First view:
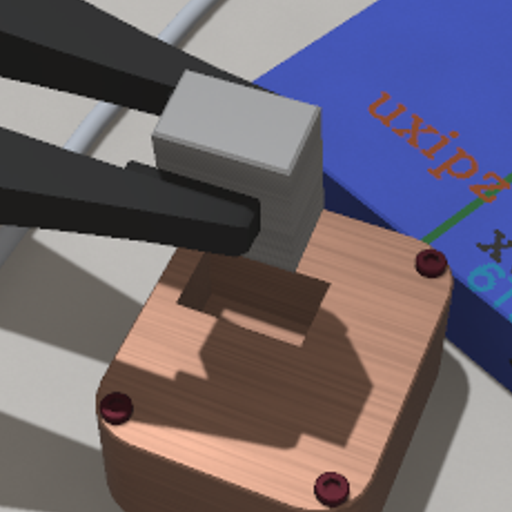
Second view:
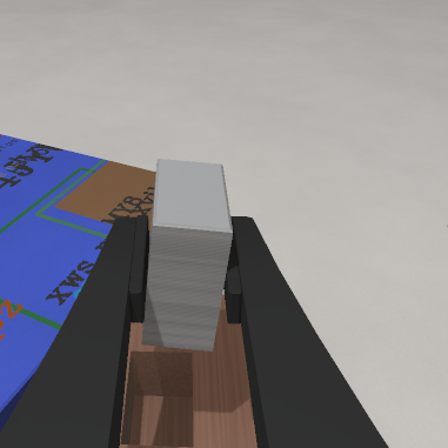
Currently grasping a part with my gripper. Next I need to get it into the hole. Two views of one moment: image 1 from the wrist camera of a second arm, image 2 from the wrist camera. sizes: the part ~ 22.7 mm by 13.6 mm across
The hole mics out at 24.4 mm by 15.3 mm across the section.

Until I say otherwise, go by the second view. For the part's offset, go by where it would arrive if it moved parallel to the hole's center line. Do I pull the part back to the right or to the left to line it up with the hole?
left
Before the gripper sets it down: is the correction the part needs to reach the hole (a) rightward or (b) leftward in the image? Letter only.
b
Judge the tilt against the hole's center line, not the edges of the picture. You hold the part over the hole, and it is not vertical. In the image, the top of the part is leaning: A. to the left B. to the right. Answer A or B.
B
